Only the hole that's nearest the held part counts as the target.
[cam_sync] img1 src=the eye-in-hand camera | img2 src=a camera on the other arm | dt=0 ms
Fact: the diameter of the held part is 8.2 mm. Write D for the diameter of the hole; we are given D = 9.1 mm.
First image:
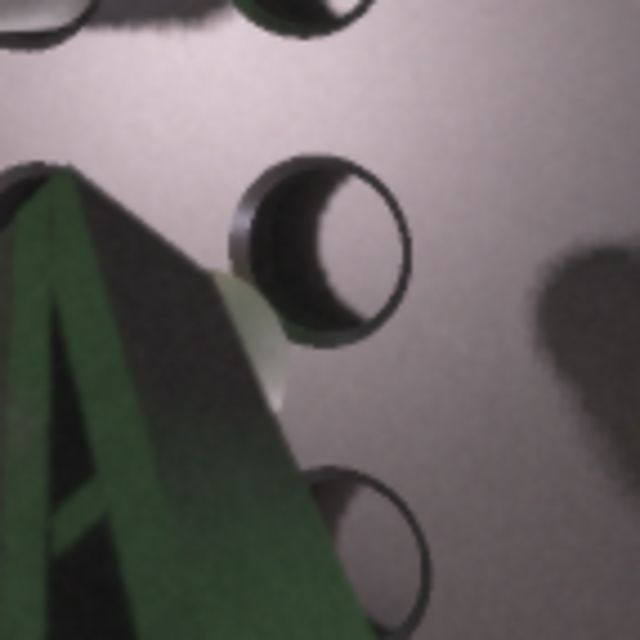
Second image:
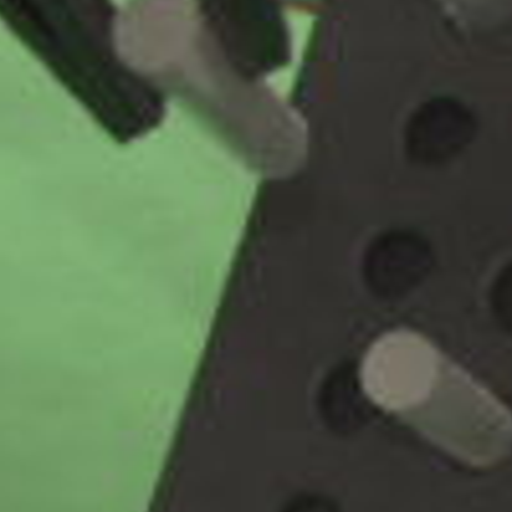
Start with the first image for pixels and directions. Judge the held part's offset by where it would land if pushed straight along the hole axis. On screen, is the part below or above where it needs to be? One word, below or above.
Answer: below
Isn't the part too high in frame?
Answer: No
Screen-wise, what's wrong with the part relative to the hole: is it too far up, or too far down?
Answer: It's too far down on the screen.
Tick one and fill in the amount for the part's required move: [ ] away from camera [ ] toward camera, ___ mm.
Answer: Away from camera, 3.7 mm
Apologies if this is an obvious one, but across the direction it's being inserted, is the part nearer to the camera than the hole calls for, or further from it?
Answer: nearer
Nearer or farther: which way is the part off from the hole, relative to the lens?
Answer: Nearer
